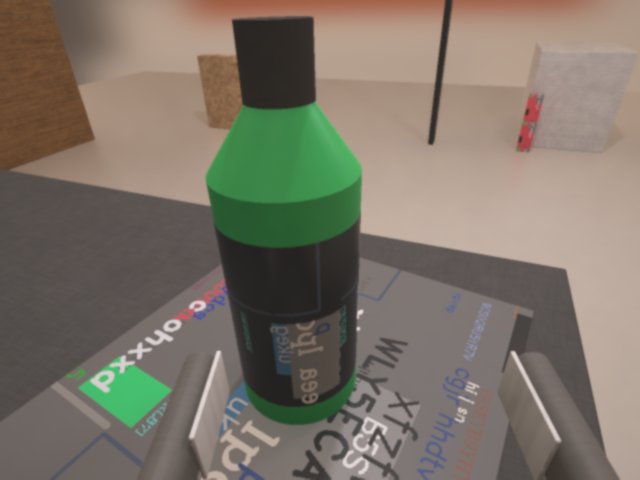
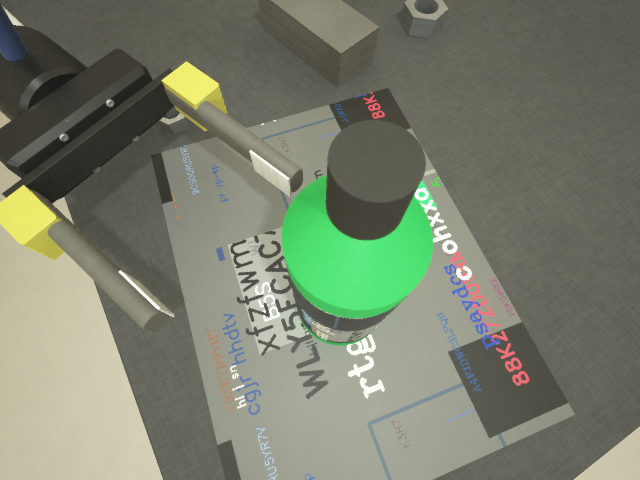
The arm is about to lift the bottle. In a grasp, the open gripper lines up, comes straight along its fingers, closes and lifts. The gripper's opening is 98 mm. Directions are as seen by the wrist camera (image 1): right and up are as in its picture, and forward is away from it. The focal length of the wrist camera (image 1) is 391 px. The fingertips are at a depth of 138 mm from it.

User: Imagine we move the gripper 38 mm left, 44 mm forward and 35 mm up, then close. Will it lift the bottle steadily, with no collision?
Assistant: Yes
